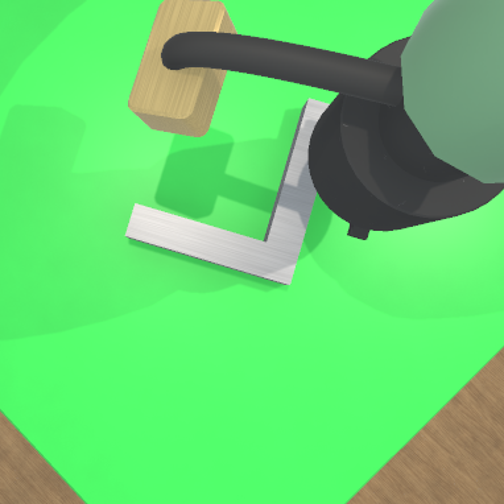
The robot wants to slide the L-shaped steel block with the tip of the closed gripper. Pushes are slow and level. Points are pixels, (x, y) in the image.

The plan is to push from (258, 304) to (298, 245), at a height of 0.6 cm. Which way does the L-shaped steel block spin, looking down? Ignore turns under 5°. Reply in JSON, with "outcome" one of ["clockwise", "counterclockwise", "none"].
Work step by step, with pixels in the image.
In the image, it goes mostly up.
The center of mass is at (253, 212).
The push's line passes right of the center of mass.
Pushing up, right of the center of mass, turns it counterclockwise.
Answer: {"outcome": "counterclockwise"}
